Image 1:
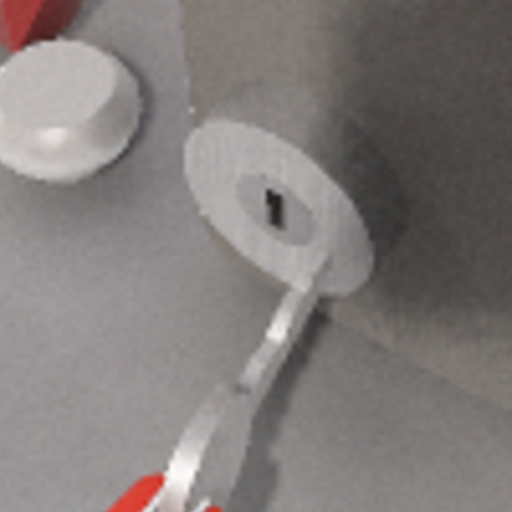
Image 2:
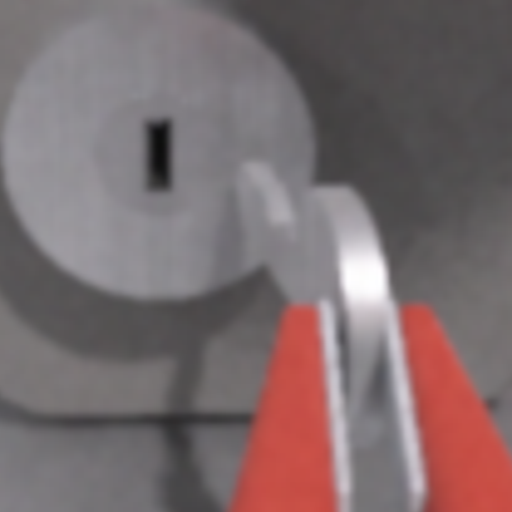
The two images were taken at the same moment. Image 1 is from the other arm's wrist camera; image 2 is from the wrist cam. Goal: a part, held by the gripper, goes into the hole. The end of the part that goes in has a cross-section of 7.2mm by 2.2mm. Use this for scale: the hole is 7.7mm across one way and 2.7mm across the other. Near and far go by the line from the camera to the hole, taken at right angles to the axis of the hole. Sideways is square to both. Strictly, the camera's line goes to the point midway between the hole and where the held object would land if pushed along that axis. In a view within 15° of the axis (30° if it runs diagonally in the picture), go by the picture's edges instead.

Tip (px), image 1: (323, 256)
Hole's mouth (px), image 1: (276, 210)
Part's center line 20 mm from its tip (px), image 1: (264, 364)
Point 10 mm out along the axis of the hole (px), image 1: (233, 258)
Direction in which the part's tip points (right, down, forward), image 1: [0.36, -0.78, 0.51]
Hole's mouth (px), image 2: (158, 155)
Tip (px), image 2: (247, 182)
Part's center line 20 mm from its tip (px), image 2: (290, 246)
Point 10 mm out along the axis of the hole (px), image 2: (155, 192)
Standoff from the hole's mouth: 1.7 mm
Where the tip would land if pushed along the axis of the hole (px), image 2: (247, 176)
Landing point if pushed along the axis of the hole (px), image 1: (330, 248)
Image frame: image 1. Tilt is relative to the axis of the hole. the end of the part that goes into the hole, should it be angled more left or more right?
right
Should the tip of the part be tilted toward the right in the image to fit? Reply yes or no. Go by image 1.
yes
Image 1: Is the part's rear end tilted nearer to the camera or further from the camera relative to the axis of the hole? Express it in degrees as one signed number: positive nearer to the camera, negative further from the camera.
8
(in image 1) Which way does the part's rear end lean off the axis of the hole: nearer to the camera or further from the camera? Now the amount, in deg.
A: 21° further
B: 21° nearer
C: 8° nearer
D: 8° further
C
